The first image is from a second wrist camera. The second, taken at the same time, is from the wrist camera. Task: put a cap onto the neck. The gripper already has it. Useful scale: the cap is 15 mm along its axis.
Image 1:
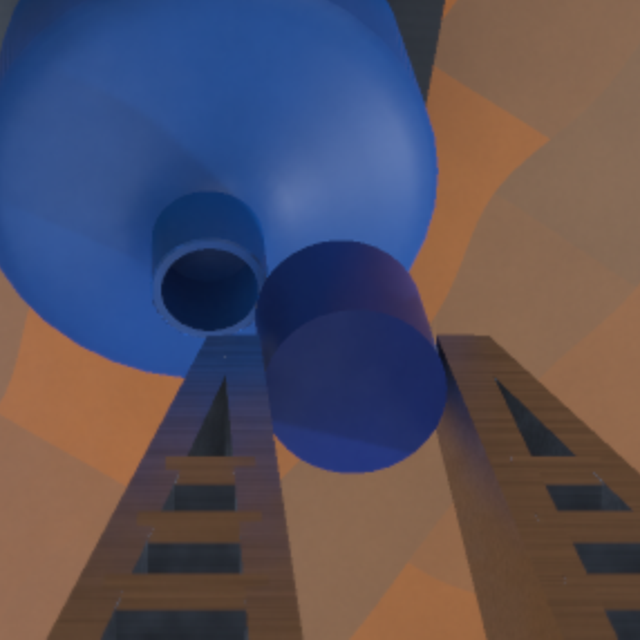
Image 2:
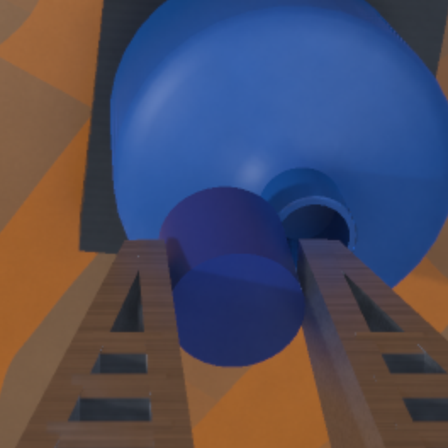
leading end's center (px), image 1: (338, 315)
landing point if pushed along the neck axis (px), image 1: (335, 300)
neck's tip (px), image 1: (209, 290)
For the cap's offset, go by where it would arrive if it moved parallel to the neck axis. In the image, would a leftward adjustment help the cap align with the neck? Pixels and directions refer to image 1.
Yes
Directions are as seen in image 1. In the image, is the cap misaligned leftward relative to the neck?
No
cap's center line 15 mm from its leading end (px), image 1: (354, 392)
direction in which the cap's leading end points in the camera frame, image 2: [-0.01, -0.39, 0.92]
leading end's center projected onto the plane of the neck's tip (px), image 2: (218, 230)
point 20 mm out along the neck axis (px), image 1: (214, 415)
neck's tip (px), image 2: (313, 237)
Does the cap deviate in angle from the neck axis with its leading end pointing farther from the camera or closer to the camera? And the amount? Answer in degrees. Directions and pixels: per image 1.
farther, 7 degrees
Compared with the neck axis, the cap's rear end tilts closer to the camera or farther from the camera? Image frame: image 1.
closer
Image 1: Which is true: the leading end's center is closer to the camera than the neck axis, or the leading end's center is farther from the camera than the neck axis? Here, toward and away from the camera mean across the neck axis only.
farther
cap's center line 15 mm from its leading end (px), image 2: (235, 311)
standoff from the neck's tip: 2.7 mm
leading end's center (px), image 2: (221, 239)
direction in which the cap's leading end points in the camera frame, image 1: [0.01, -0.29, 0.96]
